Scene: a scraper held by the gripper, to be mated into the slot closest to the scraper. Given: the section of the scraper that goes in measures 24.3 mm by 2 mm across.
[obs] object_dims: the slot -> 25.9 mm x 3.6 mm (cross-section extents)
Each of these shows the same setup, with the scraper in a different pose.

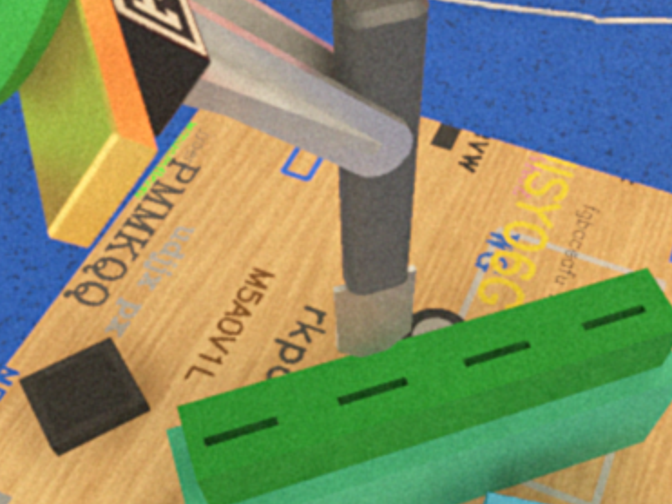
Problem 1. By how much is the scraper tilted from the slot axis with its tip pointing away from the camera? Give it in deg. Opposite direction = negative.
0.0
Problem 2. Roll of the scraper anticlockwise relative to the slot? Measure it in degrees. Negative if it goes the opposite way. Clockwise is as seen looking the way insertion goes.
0.0
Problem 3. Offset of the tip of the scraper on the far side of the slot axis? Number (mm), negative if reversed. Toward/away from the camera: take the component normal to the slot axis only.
+0.2
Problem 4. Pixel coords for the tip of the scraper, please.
(373, 352)
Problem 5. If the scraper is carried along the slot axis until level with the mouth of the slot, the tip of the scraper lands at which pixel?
(372, 390)
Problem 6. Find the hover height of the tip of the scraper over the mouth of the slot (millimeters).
25.4 mm

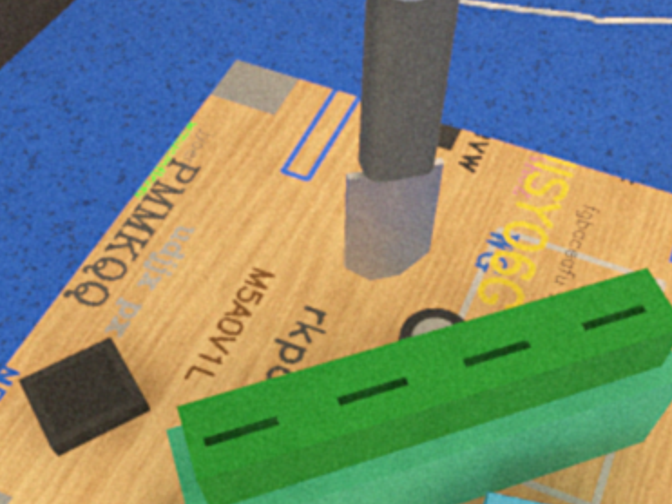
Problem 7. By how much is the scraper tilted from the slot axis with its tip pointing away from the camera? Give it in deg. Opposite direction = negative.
-3.9
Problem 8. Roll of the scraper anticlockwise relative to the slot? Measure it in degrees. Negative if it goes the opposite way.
-2.5
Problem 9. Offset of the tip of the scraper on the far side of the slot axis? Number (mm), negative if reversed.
+1.0
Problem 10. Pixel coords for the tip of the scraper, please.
(384, 276)
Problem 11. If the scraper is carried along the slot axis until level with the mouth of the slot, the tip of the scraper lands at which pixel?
(380, 389)
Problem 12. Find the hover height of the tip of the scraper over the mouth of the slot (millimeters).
64.9 mm
